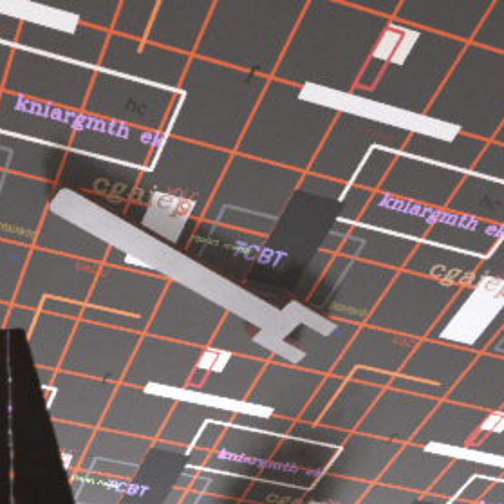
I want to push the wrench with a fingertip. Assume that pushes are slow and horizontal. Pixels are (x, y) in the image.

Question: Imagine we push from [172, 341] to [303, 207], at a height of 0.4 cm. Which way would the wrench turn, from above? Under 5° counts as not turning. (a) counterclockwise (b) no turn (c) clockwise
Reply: a
